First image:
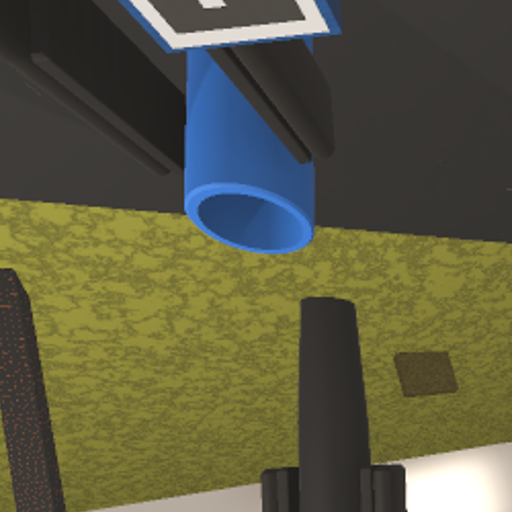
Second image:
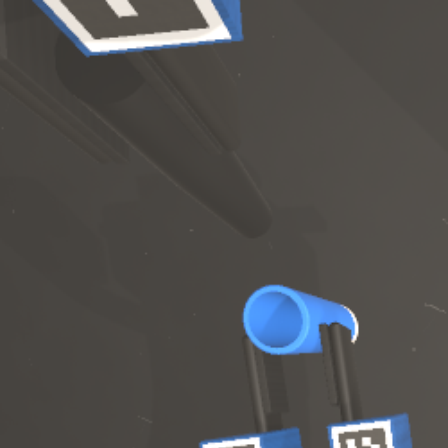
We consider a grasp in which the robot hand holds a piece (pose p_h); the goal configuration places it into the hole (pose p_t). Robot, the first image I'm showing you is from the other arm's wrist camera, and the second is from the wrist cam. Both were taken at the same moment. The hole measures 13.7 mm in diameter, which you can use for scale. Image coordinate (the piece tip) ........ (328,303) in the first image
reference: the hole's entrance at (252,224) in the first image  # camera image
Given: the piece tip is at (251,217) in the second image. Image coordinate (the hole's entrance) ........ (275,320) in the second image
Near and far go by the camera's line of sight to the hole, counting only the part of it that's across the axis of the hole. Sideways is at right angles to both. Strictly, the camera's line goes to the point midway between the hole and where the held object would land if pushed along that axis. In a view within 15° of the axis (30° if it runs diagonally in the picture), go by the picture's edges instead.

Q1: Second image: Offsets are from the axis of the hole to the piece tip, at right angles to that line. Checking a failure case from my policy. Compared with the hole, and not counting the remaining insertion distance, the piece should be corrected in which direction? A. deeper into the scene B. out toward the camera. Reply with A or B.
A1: B

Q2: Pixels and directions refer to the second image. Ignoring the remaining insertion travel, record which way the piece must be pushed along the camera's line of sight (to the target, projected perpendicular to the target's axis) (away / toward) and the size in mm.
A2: Toward, 11.4 mm

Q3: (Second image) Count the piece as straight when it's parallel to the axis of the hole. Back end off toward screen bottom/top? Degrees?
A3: Toward screen top, 11°

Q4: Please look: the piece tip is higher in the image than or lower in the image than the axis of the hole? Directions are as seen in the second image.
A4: higher

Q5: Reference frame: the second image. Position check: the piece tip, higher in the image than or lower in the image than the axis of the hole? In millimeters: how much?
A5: 20.9 mm higher
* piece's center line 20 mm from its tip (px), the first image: (333,407)
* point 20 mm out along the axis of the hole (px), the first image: (252,352)
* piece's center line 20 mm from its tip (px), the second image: (206,167)
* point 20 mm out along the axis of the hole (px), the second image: (234,314)
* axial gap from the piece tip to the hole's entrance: 1.1 mm
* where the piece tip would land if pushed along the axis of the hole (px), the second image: (254,218)
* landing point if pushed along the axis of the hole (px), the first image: (328,297)

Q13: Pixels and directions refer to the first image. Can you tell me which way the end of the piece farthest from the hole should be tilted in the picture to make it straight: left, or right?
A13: Left

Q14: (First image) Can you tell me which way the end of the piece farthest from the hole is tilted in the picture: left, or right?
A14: Right
